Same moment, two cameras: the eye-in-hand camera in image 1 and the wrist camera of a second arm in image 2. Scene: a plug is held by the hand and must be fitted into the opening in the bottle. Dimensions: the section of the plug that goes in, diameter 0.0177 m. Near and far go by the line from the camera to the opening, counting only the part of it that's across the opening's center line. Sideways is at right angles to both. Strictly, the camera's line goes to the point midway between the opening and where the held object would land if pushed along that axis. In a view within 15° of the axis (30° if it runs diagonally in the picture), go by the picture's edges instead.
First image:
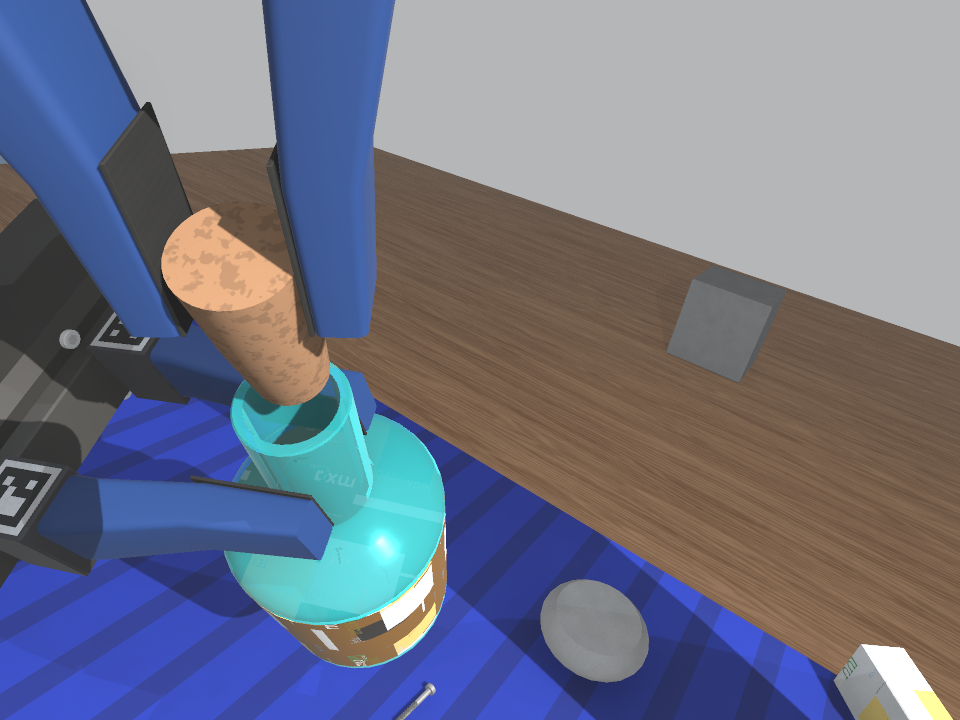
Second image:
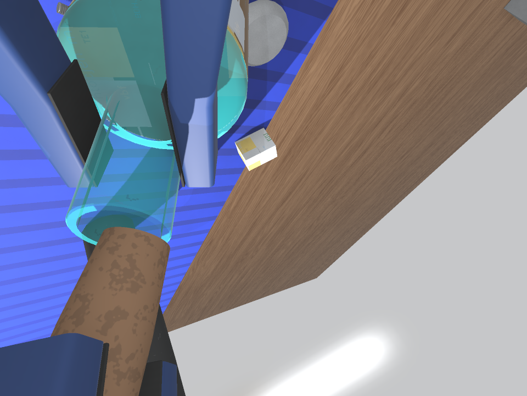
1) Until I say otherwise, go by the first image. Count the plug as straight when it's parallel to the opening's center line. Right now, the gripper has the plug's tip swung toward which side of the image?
Right
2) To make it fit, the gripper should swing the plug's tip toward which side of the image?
Left
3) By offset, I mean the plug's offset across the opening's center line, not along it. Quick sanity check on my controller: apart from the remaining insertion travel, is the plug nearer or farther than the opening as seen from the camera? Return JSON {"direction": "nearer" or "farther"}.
{"direction": "farther"}
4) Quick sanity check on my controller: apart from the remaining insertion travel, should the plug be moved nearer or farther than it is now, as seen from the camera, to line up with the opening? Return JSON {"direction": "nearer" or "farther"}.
{"direction": "nearer"}
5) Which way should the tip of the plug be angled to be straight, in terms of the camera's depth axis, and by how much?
Toward the camera, 8°
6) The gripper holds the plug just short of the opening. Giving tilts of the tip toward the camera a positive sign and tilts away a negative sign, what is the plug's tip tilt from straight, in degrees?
-8°
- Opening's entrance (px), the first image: (291, 401)
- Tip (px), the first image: (291, 370)
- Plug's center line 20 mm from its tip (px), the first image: (265, 318)
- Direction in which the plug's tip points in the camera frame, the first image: [-0.06, 0.45, 0.89]
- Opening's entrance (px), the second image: (120, 231)
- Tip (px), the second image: (137, 241)
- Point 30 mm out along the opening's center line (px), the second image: (83, 376)
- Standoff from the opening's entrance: 3.4 mm
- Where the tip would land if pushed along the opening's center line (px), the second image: (140, 228)
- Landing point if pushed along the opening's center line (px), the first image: (295, 380)
